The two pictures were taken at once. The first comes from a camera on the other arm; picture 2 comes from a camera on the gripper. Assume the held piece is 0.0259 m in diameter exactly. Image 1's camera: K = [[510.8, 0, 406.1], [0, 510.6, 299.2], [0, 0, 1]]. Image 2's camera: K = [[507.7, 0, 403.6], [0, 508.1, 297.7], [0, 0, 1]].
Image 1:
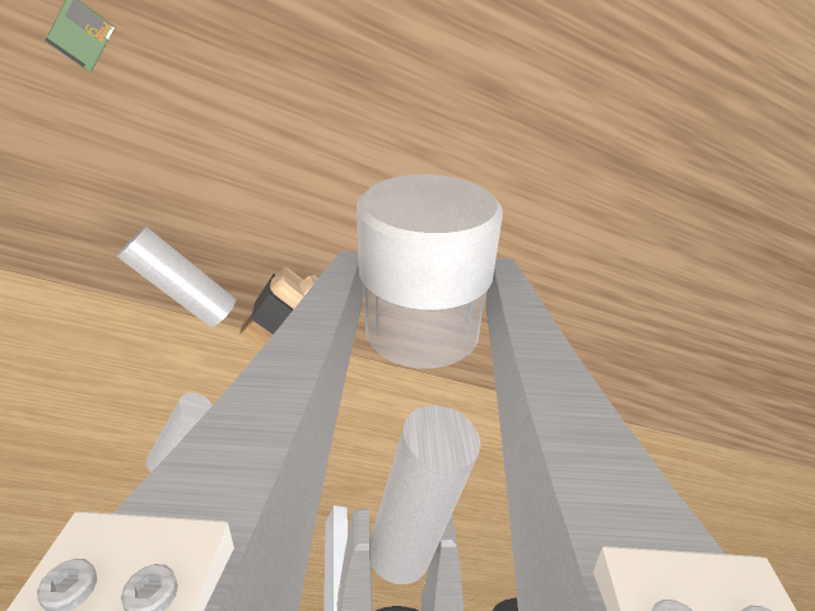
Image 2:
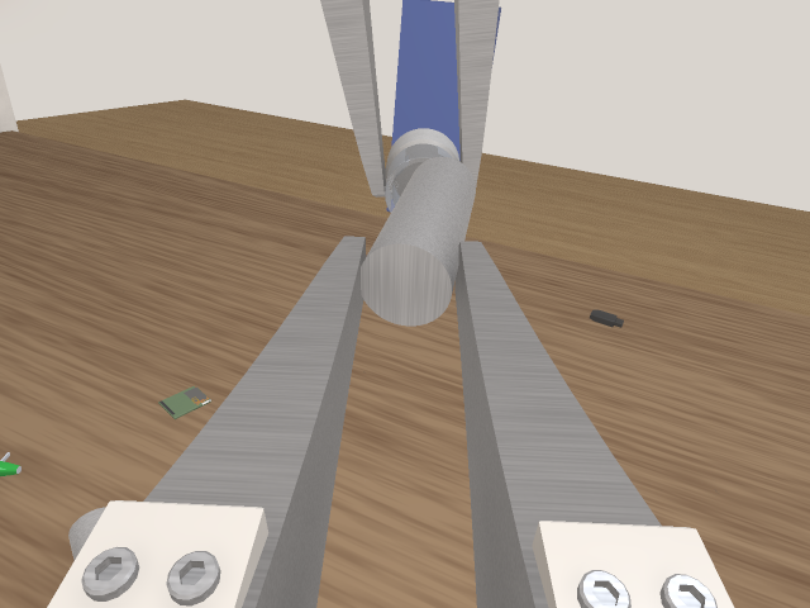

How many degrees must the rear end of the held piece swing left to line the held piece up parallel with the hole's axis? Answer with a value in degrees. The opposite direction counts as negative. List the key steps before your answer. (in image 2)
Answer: Leading end at (442, 189)
50 mm back along its center line: (419, 247)
If it were straight, that would be at (447, 249)
The difference has a component of 27.4 px left
At about 3.25 px/mm, that's 27.4 / 3.25 = 8.4 mm
Its rear end leans asin(8.4 / 50) = 10° that way, so its leading end points right
Answer: -10

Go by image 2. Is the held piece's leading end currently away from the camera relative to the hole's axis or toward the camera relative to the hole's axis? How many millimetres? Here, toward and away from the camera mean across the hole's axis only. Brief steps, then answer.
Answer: Image 2: leading end at (442, 189), hole at (423, 195)
Image 1: leading end at (442, 435), hole at (422, 329)
Let g be the gap along the axis, d the offset away from image 2's camera, and s the offset to the right in image 2
s ≈ 8.2 mm
In image 2 it looks -2.2 mm out along the axis: 0.37 g + 0.93 d - 0.04 s = -2.2
In image 1 it looks 34.0 mm out along the axis: 0.77 g - 0.64 d - 0.02 s = 34.0
Solving: g = 32.1 mm, d = -14.8 mm
Answer: 14.8 mm toward
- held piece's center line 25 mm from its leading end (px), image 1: (425, 481)
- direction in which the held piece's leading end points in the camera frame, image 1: [0.20, -0.80, -0.57]
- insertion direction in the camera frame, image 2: [0.03, -0.55, 0.84]
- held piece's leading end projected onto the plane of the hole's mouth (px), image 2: (440, 162)
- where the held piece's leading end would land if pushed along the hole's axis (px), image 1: (449, 363)
